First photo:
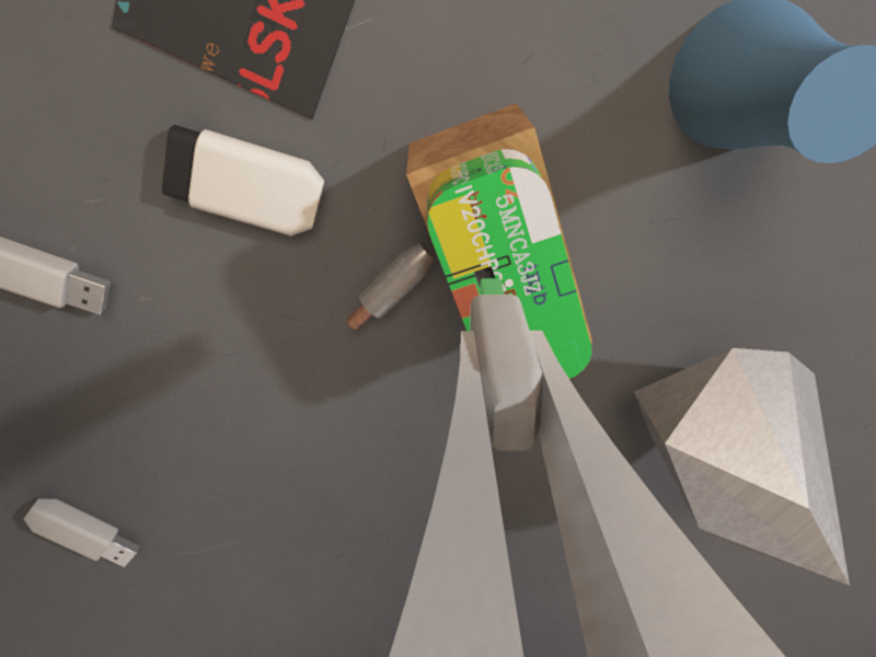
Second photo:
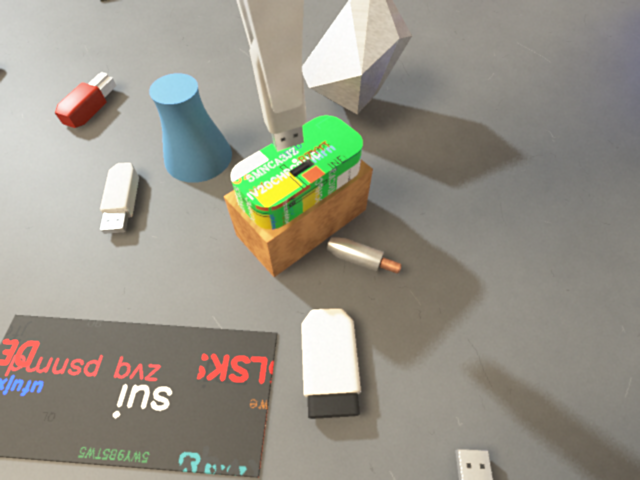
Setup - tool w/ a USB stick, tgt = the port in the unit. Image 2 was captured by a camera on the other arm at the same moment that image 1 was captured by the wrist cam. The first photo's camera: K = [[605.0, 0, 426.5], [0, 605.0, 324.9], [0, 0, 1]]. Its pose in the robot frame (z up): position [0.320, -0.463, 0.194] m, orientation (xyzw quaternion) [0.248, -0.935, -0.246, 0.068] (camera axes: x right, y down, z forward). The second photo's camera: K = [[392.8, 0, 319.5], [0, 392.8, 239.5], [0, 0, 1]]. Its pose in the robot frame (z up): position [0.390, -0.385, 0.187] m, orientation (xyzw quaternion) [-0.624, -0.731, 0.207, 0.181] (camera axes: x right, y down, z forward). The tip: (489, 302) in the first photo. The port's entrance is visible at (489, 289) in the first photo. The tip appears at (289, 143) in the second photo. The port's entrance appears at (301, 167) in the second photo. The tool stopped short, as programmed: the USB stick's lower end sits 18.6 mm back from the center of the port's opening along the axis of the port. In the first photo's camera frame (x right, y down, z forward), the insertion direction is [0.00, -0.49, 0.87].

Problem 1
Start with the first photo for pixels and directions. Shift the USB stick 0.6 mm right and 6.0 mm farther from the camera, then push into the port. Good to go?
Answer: Not yet. Tilt the USB stick's rear end 3° farther from the camera, pivoting on its tip. Turn it 19° counterclockwise, as seen from its rear end. Then make that move, and push it straight in.
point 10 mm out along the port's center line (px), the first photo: (493, 307)
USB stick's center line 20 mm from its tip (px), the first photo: (497, 344)
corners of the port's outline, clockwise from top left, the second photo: (287, 171), (308, 158), (315, 164), (294, 177)
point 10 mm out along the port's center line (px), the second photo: (301, 152)
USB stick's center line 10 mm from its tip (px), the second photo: (286, 125)
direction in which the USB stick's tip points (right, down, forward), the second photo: [0.04, 0.50, 0.87]
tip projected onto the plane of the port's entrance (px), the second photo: (291, 174)
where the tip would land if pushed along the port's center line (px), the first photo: (482, 269)
